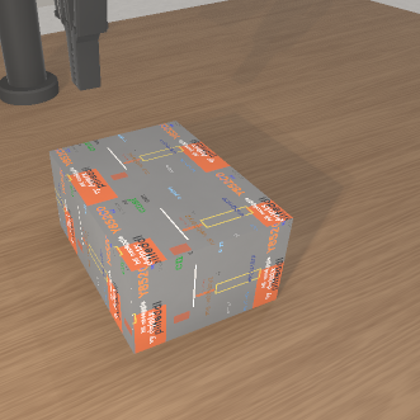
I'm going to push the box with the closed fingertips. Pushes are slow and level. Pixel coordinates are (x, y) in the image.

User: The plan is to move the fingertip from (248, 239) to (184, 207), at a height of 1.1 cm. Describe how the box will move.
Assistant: It slides, and turns counterclockwise by about 10° (seen from above).
